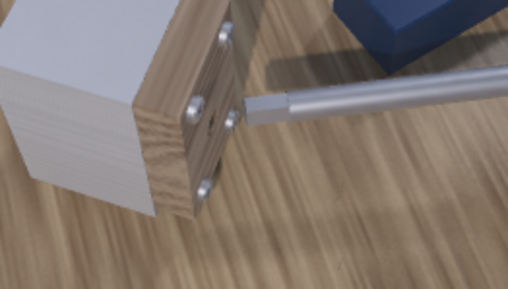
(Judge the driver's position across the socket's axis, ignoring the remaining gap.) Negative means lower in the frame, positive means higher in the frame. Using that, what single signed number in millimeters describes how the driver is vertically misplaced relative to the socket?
+4 mm
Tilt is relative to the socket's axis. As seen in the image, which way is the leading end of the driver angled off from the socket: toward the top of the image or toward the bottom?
bottom
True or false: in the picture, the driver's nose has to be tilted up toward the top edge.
True
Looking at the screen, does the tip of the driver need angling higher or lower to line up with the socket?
Higher
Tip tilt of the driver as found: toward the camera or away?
As found, the tip is tilted 12° toward the camera.
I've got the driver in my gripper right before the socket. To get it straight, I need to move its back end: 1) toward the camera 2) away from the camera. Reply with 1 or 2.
1
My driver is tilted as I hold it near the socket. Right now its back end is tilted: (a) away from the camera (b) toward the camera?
a
